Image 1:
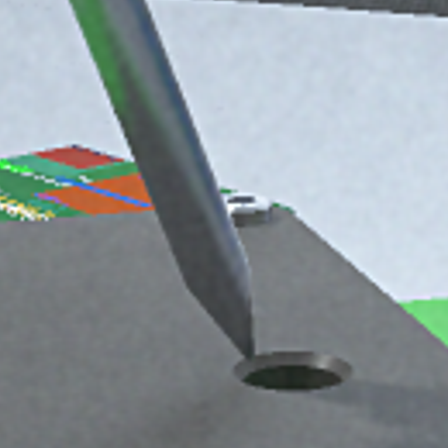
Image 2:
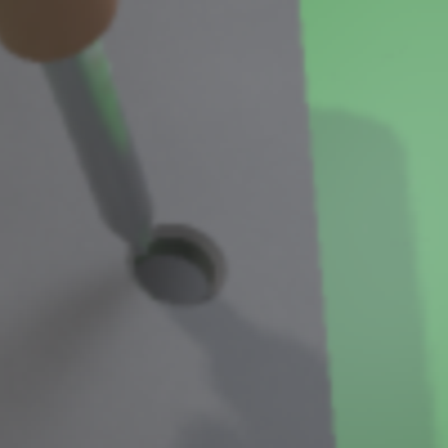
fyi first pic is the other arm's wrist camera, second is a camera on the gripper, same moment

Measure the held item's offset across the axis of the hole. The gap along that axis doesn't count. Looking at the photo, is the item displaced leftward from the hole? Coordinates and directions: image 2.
Yes
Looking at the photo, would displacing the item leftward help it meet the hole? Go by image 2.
No
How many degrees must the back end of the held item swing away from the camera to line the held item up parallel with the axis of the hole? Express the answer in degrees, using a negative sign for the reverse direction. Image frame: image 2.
+9.4
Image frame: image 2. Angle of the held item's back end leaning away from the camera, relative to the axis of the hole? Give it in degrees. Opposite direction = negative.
-9.4
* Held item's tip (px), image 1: (250, 357)
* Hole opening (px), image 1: (292, 370)
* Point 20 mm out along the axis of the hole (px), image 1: (292, 123)
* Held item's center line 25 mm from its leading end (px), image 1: (137, 75)
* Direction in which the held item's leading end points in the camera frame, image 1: [0.32, 0.82, 0.48]
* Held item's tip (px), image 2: (143, 252)
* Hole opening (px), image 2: (176, 264)
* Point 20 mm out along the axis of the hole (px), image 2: (221, 130)
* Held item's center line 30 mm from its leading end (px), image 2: (73, 60)
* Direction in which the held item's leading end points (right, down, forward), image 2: [0.31, 0.45, 0.84]
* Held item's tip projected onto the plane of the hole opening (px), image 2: (141, 261)
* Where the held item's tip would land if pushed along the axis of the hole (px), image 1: (250, 374)
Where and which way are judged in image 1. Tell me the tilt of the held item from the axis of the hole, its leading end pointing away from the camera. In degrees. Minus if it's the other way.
+9.7
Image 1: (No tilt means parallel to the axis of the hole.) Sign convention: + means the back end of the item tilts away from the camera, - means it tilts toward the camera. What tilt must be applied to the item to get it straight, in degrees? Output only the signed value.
+9.7
